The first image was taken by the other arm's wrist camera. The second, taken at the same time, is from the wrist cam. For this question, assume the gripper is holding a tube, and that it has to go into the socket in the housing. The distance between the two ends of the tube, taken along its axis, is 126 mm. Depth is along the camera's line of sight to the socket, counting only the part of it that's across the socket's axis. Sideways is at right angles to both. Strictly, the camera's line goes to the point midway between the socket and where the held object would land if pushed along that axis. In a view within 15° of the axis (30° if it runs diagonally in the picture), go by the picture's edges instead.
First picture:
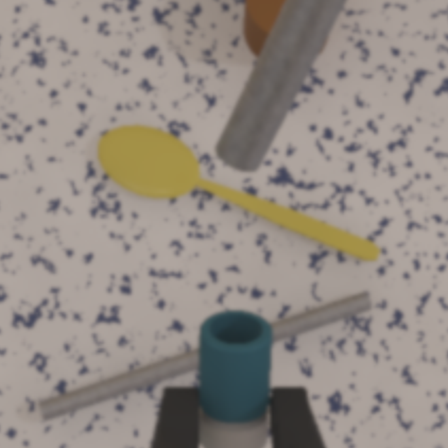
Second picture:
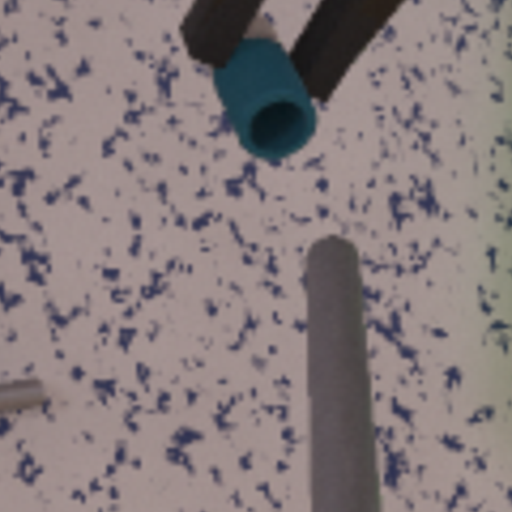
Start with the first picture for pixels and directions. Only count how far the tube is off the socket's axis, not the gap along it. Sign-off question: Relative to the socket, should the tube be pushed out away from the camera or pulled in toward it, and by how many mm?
In toward the camera, 2.0 mm
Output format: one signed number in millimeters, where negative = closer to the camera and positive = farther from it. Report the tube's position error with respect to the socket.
2.0
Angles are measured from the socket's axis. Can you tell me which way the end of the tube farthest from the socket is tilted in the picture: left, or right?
Right
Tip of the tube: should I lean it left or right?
Right.
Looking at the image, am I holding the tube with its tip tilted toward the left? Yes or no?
Yes
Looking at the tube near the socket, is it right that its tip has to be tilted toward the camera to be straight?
Yes
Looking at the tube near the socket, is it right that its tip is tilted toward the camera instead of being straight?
No
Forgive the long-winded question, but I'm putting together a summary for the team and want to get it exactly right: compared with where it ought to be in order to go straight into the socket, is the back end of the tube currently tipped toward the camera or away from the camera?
Toward
